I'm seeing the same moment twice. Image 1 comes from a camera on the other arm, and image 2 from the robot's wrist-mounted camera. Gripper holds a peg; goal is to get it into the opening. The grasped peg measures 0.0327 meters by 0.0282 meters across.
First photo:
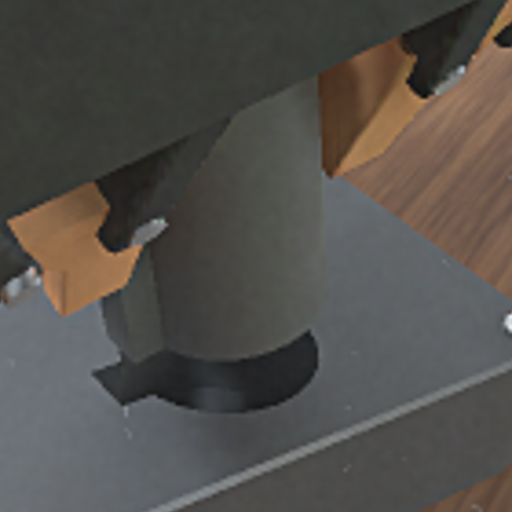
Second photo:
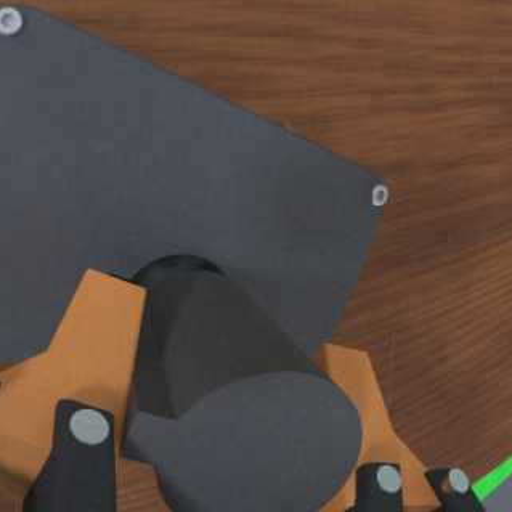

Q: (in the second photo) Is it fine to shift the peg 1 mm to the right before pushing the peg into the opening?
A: No. That move goes the wrong way. Swing the peg's tail end 10° to the right and 4° toward the bottom of the picture, pivoting on its tip. Move the peg 1 mm to the left. Then push it straight in.
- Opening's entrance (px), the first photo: (219, 348)
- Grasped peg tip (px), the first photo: (229, 291)
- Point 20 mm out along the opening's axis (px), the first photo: (228, 234)
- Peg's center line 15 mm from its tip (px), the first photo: (220, 209)
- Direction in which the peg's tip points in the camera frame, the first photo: [0.09, 0.73, 0.68]
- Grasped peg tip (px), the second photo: (196, 330)
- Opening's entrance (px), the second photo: (177, 313)
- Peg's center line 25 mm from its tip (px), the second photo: (220, 379)
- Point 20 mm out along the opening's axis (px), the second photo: (208, 348)
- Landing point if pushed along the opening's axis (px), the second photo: (181, 314)
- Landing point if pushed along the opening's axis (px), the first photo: (225, 346)
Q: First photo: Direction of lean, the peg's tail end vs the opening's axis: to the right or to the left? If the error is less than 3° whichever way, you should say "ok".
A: Left
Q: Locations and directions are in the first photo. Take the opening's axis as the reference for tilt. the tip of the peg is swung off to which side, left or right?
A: right
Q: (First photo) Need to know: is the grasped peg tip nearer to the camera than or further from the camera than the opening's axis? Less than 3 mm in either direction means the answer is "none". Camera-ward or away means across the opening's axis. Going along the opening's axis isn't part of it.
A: none
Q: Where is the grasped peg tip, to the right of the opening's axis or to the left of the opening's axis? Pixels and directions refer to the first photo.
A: Right
